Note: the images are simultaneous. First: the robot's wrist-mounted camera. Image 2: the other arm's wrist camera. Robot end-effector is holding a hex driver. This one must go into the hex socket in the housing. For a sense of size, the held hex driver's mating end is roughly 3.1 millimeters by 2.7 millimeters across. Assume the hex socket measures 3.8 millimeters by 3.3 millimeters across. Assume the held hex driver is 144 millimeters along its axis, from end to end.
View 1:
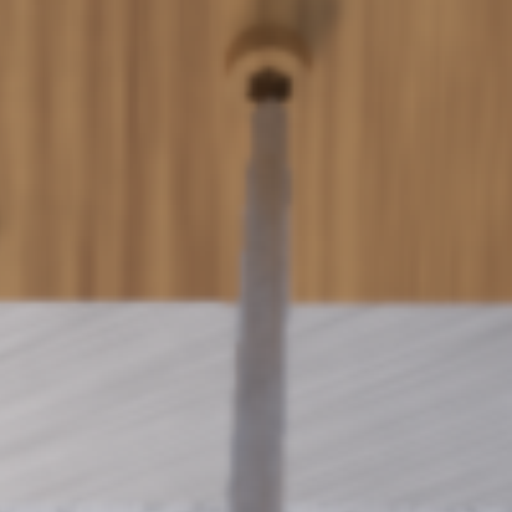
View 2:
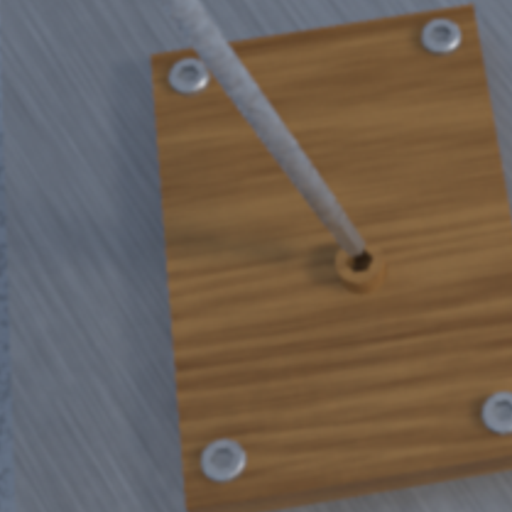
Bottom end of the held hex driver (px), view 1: (271, 117)
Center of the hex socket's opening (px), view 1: (269, 87)
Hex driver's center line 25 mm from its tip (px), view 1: (264, 270)
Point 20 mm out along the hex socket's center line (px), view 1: (275, 240)
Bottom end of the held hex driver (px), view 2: (354, 246)
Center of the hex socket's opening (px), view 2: (359, 260)
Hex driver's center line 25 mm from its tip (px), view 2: (297, 166)
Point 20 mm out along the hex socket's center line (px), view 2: (337, 190)
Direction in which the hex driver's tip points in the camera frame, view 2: [0.16, 0.37, 0.92]
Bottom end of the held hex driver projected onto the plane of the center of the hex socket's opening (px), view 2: (358, 260)
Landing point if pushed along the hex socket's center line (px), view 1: (269, 87)
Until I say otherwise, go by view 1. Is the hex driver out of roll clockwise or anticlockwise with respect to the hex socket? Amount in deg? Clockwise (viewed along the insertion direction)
Hard to tell from this view: somewhere between 8 deg clockwise and 20 deg anticlockwise. A closer look or another angle would help.
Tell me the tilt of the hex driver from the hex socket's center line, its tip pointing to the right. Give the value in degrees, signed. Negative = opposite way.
2
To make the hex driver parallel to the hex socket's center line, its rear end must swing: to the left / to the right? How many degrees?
2 deg right
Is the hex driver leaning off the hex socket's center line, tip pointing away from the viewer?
Yes
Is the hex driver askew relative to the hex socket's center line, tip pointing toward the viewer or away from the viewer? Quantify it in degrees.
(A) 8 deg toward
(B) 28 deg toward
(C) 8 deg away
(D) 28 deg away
C
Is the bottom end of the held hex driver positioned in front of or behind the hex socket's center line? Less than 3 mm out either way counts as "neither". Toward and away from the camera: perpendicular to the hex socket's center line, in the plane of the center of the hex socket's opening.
neither
